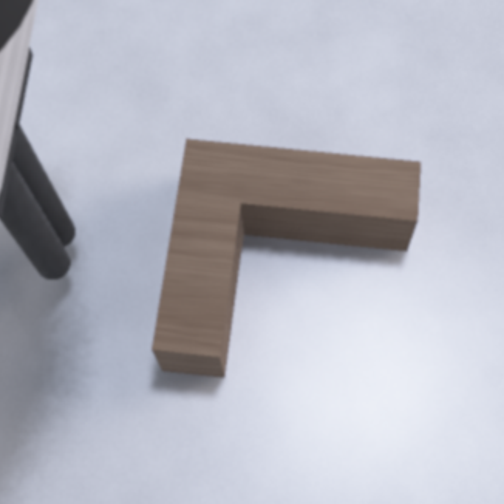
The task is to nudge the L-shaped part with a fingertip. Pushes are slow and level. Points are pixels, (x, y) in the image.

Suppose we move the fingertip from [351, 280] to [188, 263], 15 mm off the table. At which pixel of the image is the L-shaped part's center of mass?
[261, 231]

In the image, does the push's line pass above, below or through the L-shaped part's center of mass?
Below it

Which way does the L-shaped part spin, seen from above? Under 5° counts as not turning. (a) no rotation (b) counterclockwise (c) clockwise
c
